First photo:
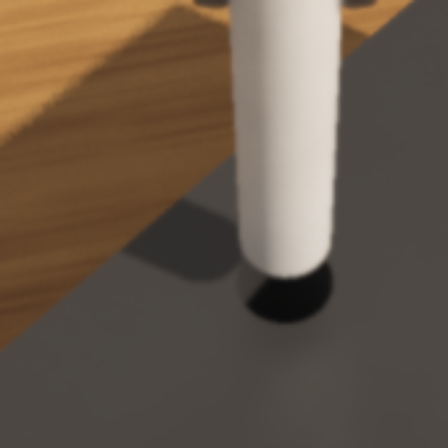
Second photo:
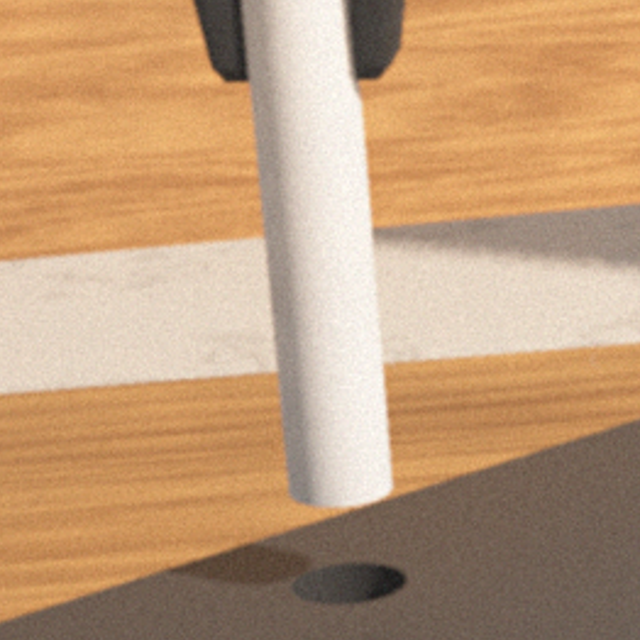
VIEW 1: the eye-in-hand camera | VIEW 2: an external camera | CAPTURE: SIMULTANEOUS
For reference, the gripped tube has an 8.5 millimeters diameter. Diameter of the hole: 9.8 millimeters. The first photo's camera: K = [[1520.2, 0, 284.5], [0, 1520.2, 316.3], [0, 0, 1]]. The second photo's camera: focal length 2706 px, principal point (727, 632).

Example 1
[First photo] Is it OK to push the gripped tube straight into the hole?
Yes. It's lined up and straight, so slide it straight in.
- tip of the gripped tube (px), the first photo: (285, 237)
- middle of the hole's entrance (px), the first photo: (284, 281)
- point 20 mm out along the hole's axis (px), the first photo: (284, 165)
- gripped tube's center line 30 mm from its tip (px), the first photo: (285, 30)
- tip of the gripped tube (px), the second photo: (340, 490)
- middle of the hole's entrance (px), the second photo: (349, 583)
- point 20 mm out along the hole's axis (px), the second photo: (328, 354)
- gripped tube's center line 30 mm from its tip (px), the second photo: (308, 130)
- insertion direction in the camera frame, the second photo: [0.03, 0.93, 0.38]
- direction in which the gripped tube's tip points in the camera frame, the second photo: [0.03, 0.93, 0.38]
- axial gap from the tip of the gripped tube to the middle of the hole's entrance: 8 mm
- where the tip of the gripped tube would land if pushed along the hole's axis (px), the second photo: (348, 584)
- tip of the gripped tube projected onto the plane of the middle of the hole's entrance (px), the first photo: (285, 283)
